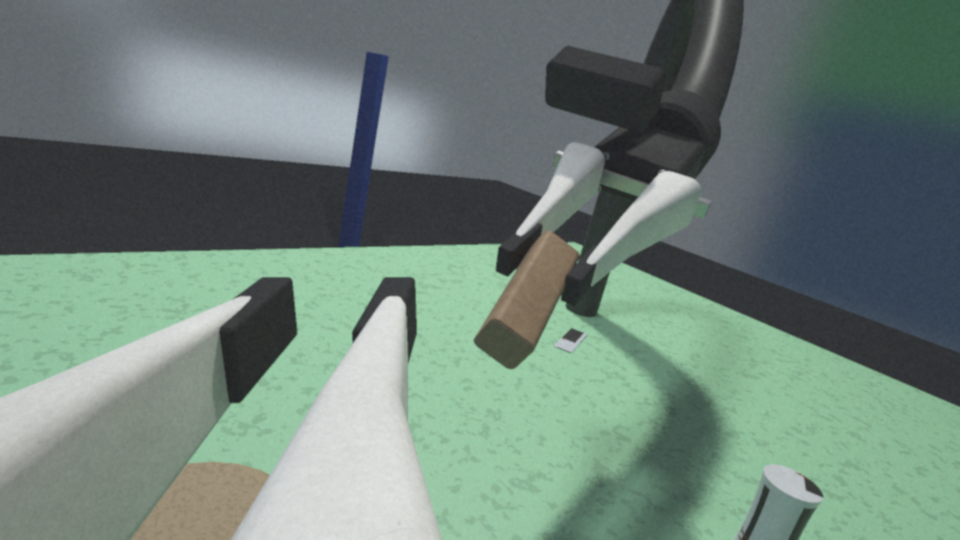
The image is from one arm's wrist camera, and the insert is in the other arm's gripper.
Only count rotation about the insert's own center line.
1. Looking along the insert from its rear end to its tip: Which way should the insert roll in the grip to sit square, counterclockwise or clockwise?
Clockwise

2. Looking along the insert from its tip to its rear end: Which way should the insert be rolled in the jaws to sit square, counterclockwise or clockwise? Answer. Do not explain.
Counterclockwise

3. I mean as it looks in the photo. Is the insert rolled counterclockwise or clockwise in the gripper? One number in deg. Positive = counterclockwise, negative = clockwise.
-25

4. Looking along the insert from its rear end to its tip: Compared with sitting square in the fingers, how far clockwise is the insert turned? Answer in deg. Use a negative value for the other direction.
-25
